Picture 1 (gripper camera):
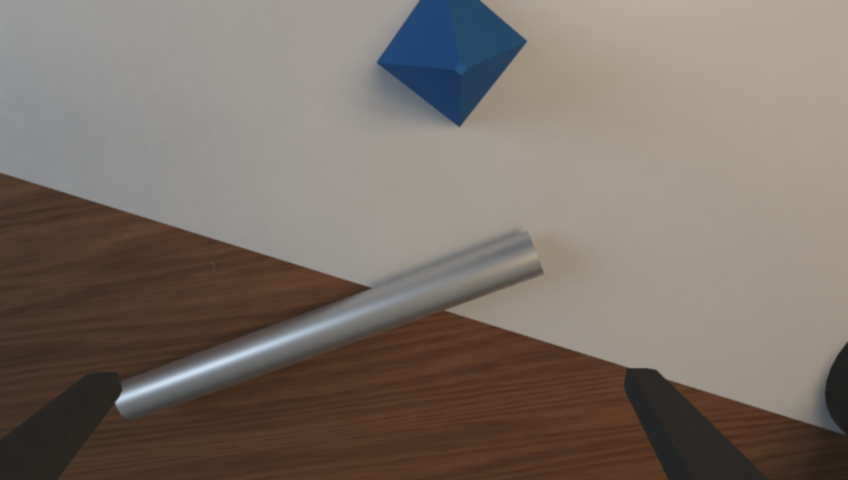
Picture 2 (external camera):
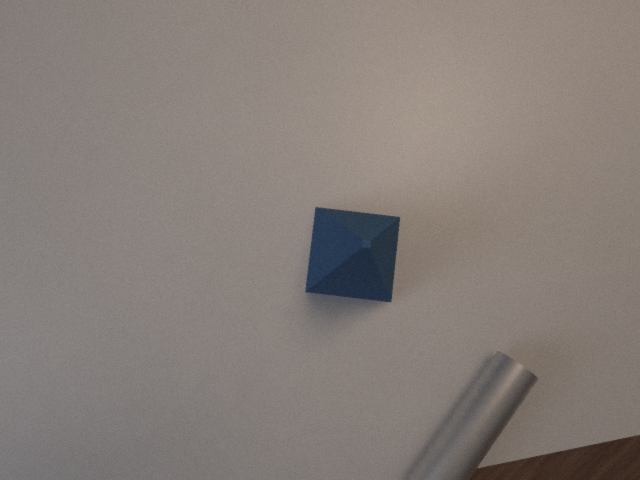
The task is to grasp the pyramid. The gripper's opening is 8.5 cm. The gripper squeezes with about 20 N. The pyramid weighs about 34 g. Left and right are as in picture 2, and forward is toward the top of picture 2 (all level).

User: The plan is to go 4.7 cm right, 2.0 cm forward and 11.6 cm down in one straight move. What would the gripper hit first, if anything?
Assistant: Nothing
